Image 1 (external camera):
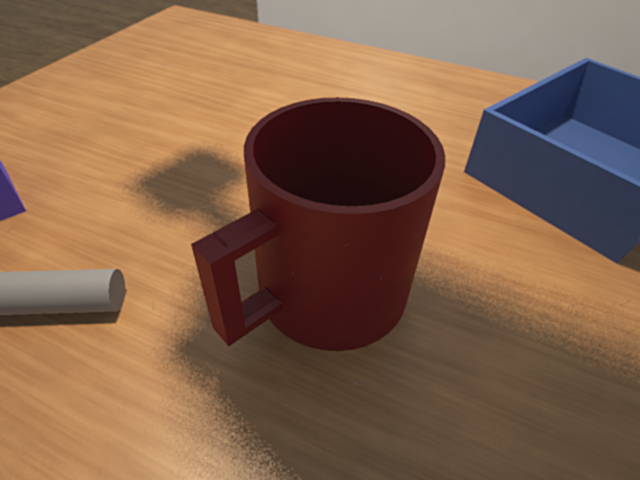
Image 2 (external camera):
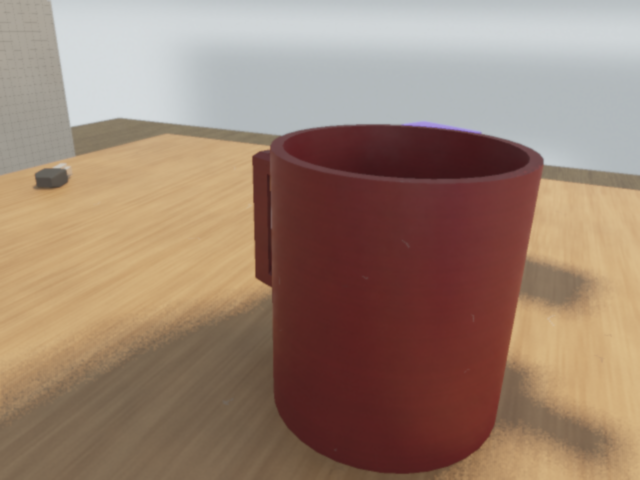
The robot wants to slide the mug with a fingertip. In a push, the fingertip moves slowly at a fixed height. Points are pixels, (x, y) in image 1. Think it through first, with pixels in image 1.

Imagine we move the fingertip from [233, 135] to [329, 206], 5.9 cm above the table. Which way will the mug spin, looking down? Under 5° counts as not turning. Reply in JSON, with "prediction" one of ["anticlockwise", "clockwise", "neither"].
Center of mass: [327, 242]
Looking along the push, its line passes 0.1 cm right of the center of mass.
That leaves almost no lever to turn it.
Answer: {"prediction": "neither"}
